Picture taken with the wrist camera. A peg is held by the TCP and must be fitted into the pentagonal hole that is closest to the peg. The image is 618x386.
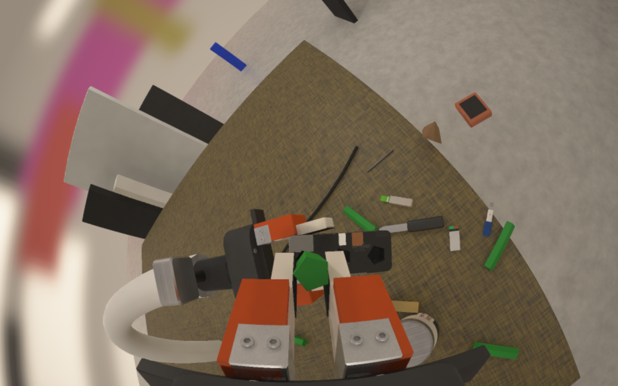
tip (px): [308, 261]
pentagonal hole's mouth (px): [305, 259]
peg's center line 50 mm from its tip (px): [311, 268]
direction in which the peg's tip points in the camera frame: [-0.02, 0.21, 0.98]
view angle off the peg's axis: 5 degrees
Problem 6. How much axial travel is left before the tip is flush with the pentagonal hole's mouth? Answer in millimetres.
Can't tell exactly from nearly end-on: about 13 to 34 mm. A look from the side would settle it.
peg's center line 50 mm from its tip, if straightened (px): [310, 274]
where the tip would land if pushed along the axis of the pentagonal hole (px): [308, 256]
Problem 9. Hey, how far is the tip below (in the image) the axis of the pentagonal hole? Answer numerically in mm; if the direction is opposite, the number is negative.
-2.9
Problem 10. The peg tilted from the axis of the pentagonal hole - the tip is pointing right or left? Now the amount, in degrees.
0 degrees
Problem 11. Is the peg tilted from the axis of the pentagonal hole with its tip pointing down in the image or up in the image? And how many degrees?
down, 4 degrees
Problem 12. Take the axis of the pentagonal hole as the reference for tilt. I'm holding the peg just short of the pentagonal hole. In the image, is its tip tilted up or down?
Down
